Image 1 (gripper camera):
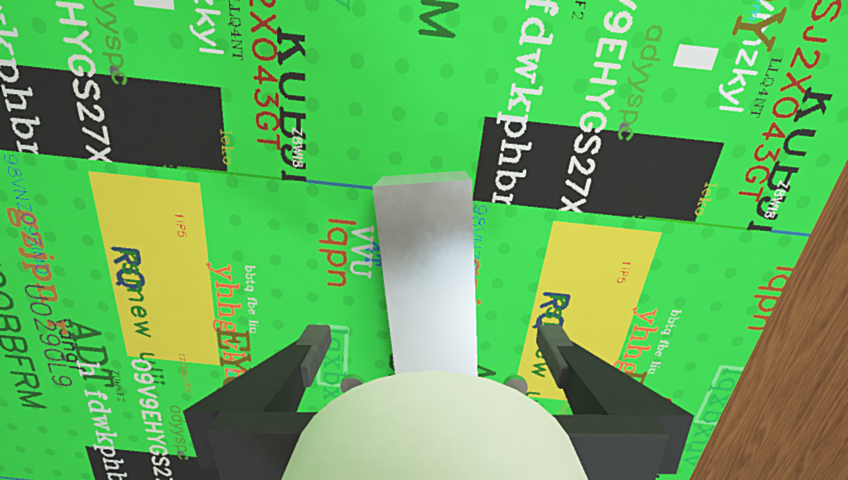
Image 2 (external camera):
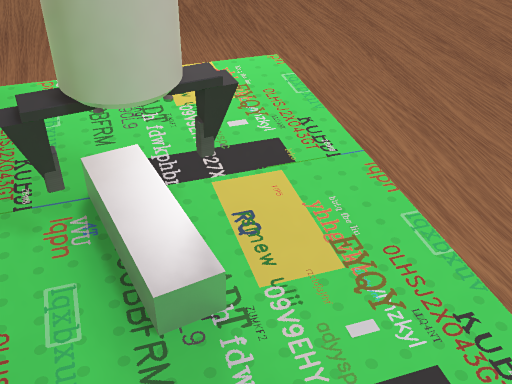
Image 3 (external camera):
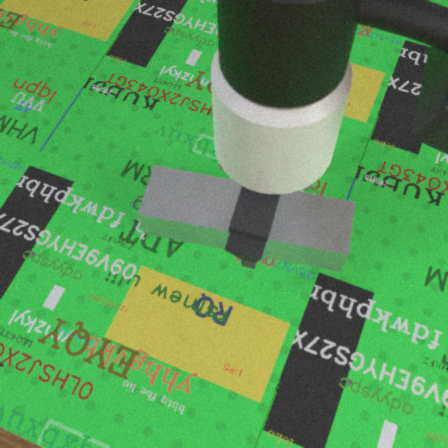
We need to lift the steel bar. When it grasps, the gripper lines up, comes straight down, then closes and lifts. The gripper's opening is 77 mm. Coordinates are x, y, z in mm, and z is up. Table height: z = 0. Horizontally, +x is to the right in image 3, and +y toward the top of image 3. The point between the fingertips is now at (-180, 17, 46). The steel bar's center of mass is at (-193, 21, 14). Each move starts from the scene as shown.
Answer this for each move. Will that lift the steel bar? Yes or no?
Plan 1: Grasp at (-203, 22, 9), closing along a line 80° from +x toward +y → Yes
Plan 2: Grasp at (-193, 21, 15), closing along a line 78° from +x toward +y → Yes
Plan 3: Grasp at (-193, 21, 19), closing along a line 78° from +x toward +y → Yes
